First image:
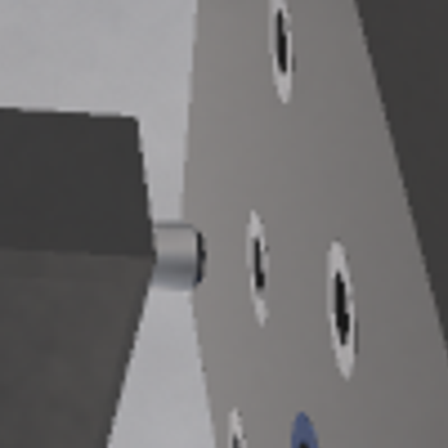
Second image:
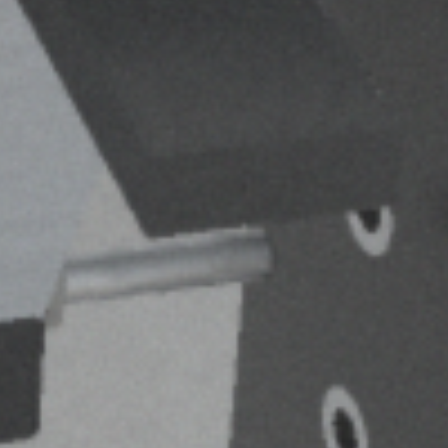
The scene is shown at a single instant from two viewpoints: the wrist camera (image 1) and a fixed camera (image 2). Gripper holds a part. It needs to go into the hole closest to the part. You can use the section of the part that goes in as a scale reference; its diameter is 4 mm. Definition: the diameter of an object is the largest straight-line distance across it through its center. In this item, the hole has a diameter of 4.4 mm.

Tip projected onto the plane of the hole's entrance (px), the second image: [358, 233]
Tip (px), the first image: [199, 258]

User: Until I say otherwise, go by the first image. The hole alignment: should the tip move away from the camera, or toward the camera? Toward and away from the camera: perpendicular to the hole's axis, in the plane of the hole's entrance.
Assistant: Toward

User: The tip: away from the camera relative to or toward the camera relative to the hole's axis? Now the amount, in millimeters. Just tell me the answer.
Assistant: Away, 1 mm
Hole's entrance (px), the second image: [368, 206]
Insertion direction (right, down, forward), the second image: [0.90, -0.12, 0.42]
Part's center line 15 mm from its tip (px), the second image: [87, 276]
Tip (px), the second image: [269, 252]
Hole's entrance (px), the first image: [341, 308]
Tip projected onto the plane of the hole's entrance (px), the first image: [333, 254]
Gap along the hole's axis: 8 mm
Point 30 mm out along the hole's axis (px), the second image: [19, 277]
